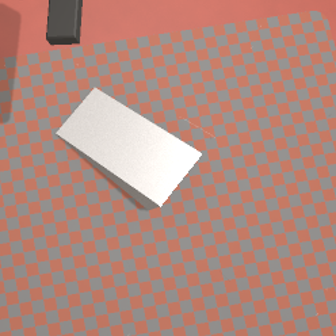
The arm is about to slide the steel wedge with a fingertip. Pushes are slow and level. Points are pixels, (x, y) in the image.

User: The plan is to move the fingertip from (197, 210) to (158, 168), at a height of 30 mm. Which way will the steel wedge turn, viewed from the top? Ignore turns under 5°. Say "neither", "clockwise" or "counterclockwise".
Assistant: neither
